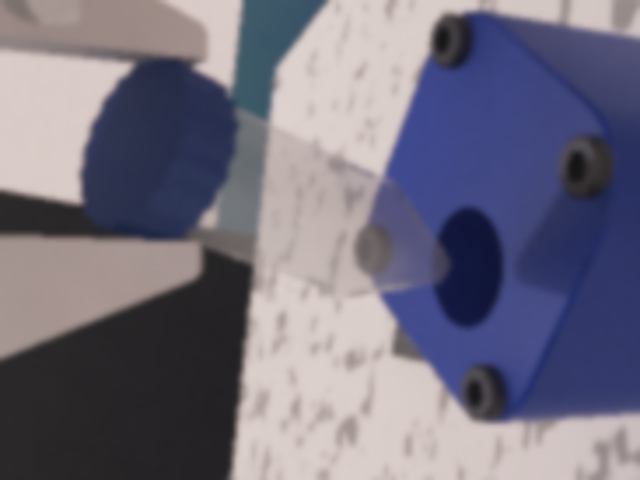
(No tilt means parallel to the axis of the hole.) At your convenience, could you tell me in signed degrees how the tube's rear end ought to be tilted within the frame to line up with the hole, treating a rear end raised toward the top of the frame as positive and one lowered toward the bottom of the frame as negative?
-15°

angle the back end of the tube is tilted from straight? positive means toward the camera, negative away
+11°

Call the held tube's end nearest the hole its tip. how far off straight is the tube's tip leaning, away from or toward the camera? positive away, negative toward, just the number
+11°

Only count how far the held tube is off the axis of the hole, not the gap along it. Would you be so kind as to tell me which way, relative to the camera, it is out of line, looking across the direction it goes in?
Toward the camera
